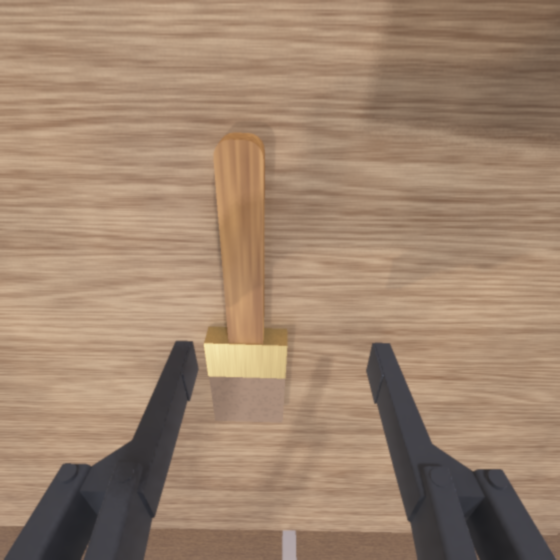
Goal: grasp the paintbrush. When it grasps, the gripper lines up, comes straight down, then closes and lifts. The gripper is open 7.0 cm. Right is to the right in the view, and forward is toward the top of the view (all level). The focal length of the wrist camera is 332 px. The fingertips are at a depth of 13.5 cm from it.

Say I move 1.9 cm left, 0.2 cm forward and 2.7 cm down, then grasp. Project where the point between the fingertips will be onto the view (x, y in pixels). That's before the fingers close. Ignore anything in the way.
(241, 308)

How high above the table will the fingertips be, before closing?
1.5 cm

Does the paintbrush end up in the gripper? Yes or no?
No

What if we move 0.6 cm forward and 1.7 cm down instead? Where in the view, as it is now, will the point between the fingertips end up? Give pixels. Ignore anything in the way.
(282, 317)
